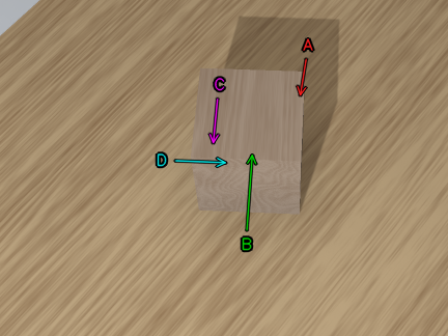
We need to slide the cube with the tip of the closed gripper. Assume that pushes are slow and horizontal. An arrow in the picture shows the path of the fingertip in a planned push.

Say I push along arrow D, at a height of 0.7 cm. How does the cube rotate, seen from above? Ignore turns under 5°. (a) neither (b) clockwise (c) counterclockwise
a

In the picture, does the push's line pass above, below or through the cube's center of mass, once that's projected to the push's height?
Through it

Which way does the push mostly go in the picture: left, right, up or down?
right

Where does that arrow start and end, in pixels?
From (175, 160) to (225, 162)
